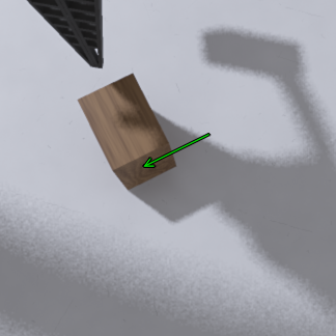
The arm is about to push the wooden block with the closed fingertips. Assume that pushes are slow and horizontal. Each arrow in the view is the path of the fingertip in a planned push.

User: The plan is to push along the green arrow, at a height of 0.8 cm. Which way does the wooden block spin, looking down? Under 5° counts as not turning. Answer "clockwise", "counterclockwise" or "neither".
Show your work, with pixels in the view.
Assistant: The push goes from (208, 134) to (144, 166).
In the view, it goes mostly left.
The center of mass is at (130, 135). Projected to the push's height, it's at (134, 143).
The push's line passes below the center of mass.
Pushing left, below the center of mass, turns it clockwise.
Answer: clockwise
